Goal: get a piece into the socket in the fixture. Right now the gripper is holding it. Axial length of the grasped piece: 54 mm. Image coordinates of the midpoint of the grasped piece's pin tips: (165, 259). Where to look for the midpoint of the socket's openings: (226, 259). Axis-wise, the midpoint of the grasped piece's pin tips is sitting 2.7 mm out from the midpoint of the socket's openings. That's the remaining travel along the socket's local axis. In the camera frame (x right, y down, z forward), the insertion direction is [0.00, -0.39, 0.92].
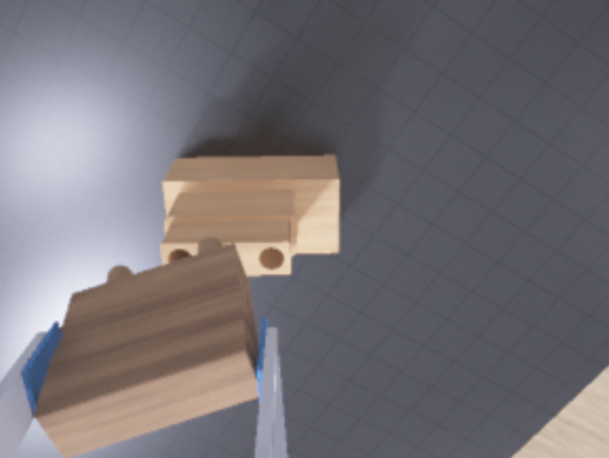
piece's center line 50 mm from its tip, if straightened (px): (113, 383)

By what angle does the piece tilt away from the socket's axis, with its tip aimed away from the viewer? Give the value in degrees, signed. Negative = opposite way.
0
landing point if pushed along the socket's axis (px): (167, 255)
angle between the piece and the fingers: 10°
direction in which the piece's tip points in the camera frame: [-0.17, -0.44, 0.88]

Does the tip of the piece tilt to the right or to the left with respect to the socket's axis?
left
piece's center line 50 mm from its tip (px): (154, 392)
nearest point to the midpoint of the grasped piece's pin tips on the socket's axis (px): (225, 264)

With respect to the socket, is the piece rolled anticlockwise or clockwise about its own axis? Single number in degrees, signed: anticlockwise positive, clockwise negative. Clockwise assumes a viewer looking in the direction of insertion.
14

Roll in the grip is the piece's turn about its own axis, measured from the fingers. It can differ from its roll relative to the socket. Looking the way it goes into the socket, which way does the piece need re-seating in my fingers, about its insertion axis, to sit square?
Clockwise

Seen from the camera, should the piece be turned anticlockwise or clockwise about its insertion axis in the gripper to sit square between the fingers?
Clockwise
